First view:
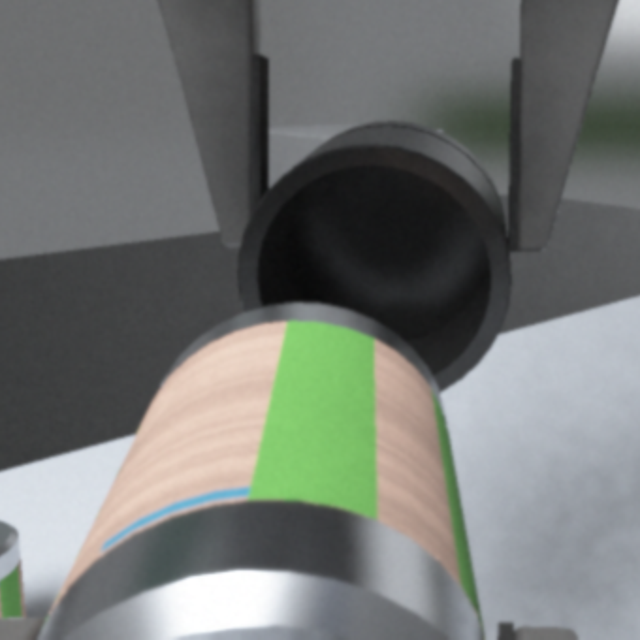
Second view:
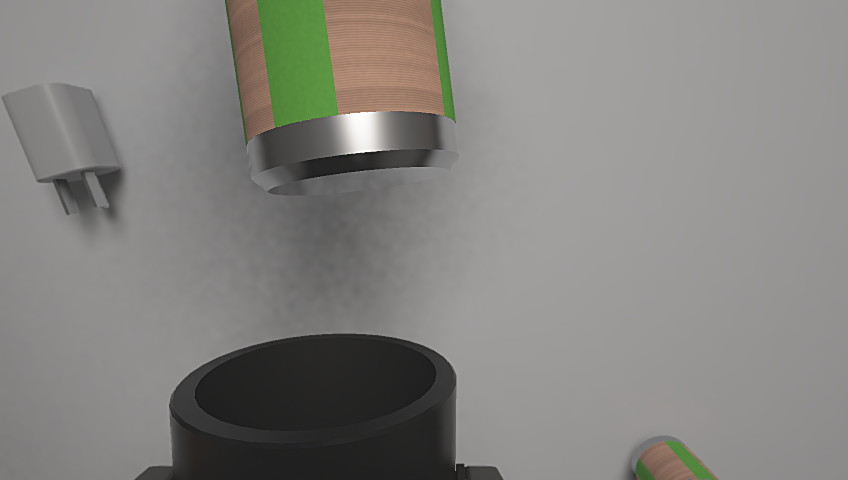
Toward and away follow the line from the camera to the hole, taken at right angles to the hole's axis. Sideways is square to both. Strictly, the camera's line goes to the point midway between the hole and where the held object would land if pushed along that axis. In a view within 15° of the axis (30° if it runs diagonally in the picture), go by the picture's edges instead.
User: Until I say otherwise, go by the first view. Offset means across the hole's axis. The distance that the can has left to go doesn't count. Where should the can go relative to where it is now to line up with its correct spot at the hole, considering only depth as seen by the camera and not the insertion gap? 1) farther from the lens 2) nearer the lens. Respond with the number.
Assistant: 2
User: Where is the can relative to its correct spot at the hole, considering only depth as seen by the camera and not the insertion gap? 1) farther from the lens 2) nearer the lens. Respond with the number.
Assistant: 1
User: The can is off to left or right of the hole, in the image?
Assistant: Left
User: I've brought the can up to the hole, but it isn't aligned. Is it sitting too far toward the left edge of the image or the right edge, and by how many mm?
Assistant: The left edge, 1.1 mm
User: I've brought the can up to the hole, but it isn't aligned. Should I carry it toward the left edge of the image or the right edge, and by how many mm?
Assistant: The right edge, 1.1 mm
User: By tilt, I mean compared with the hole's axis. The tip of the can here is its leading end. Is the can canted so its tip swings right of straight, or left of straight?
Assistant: Left
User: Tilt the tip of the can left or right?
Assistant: Right
